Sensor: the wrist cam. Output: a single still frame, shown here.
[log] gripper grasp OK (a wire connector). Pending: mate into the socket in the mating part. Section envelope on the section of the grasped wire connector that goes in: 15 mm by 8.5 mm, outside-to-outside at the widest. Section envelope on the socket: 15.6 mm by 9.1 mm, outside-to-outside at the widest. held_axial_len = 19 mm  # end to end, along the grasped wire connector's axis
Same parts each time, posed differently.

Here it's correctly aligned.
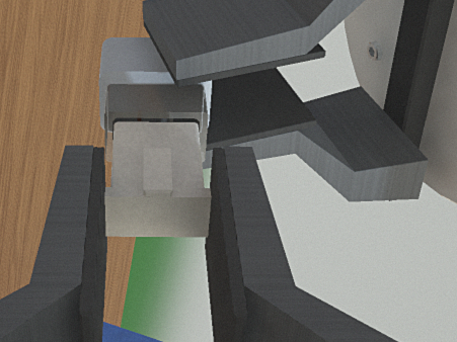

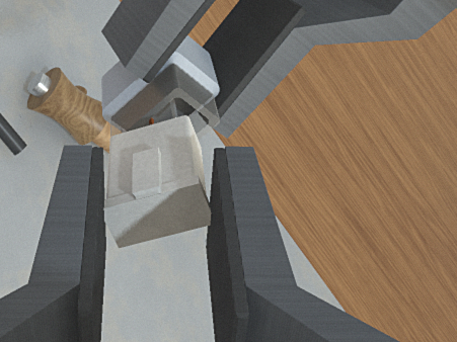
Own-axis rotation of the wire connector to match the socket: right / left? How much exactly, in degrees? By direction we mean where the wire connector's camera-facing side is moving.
26.3° left

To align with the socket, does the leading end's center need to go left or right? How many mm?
2.0 mm right

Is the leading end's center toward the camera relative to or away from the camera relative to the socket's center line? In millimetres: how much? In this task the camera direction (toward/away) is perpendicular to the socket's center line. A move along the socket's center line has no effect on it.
2.6 mm toward

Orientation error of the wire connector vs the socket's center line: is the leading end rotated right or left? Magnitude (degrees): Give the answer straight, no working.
3.7° right

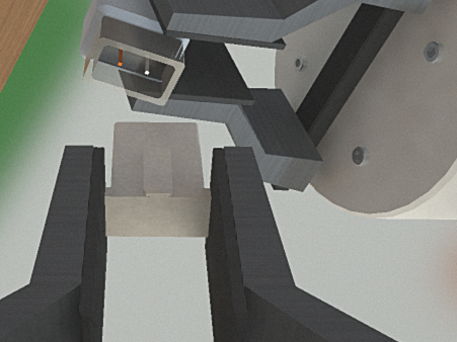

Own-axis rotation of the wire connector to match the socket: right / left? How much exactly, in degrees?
20.7° right

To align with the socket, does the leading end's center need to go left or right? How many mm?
4.5 mm left

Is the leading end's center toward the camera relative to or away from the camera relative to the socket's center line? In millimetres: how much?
0.3 mm toward

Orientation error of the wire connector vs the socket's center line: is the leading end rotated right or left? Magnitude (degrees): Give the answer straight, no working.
0.4° left

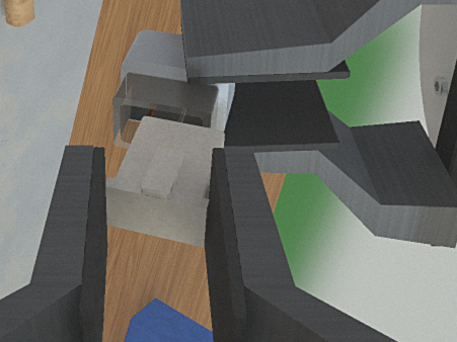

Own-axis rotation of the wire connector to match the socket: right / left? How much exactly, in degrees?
0.0°

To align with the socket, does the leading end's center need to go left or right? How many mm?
4.4 mm left

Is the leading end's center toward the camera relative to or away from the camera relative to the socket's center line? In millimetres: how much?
2.3 mm toward

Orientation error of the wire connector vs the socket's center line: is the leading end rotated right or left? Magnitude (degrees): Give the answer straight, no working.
0.9° right

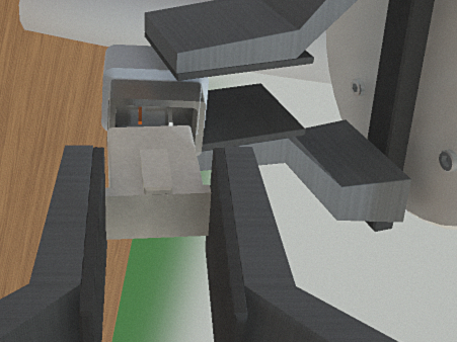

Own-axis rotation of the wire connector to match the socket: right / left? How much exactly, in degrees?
2.5° right

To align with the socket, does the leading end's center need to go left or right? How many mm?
1.4 mm right

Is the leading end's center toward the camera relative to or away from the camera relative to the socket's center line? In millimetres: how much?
0.7 mm toward

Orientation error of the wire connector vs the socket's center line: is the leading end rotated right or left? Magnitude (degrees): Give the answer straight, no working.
3.3° left

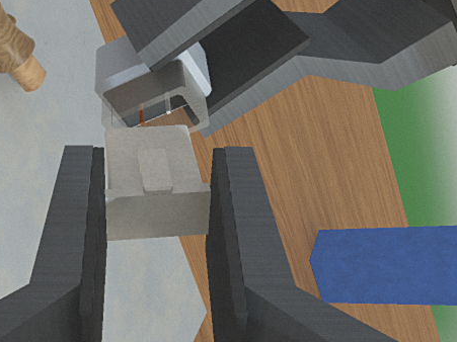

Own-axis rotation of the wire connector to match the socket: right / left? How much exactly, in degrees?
29.2° left

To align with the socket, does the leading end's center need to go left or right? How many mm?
2.1 mm right

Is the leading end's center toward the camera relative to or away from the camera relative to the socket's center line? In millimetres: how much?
4.2 mm toward

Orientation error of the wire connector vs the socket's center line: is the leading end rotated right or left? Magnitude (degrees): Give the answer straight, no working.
4.0° left

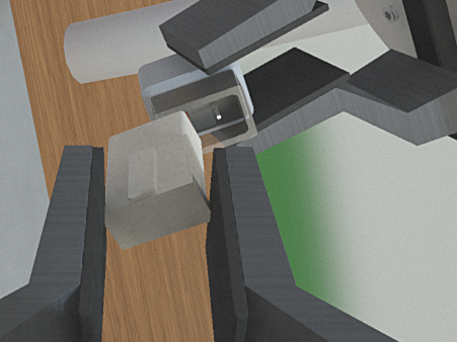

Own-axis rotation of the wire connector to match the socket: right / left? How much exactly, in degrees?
7.0° right

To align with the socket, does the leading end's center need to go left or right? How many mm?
10.0 mm right

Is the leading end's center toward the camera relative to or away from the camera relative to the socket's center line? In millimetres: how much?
5.7 mm toward

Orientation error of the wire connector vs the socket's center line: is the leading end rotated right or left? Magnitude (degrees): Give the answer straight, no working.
7.3° right

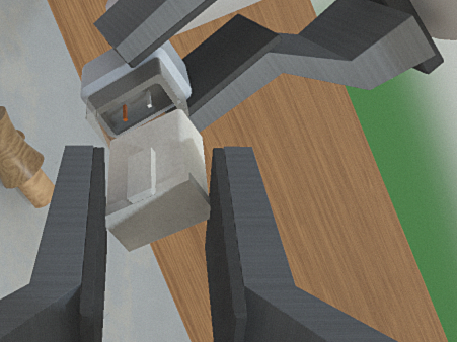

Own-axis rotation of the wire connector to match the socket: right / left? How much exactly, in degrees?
0.5° left

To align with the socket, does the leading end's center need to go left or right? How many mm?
3.1 mm left

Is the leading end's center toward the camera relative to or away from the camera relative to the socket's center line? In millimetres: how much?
4.5 mm toward

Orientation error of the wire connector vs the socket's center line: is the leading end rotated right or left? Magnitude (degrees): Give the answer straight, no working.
3.3° right
